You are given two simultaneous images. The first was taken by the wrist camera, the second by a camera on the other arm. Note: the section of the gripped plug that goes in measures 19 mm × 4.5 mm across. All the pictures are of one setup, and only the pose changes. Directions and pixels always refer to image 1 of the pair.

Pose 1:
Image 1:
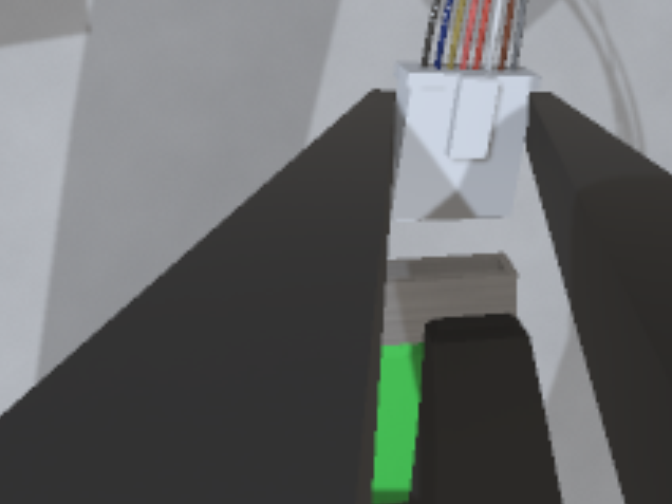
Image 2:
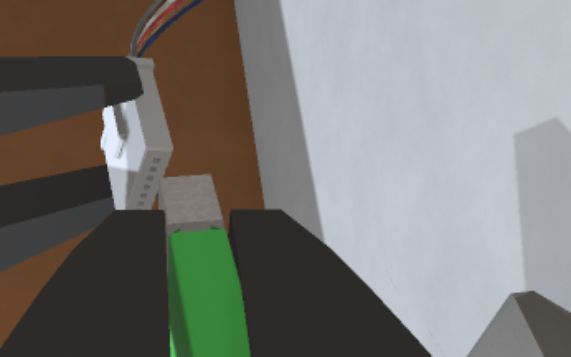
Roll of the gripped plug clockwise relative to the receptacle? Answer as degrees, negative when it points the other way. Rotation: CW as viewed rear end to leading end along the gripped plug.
-13
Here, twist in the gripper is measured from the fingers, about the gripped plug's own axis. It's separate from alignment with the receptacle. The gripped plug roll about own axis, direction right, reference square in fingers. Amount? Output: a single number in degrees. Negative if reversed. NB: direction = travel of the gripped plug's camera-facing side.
22
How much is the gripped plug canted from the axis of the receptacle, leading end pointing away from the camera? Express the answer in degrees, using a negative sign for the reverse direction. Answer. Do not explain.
2
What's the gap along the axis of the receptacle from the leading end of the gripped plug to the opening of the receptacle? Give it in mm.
10.4 mm

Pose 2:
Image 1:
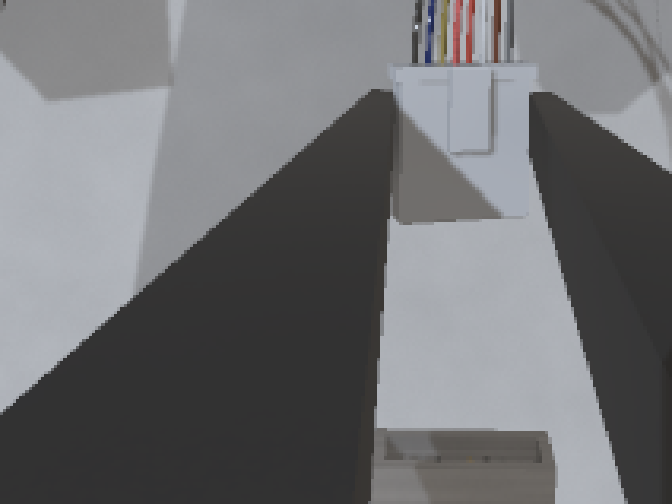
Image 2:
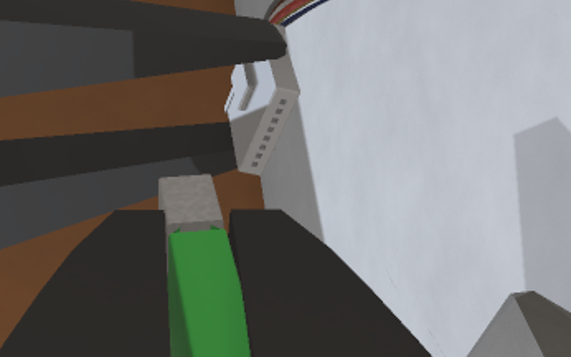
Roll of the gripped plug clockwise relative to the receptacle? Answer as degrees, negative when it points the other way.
-16
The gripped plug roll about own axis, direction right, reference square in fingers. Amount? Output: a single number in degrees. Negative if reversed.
16
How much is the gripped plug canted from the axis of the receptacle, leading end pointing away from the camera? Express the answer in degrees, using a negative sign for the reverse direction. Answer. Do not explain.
-5
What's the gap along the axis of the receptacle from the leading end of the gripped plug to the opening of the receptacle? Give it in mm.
22.9 mm
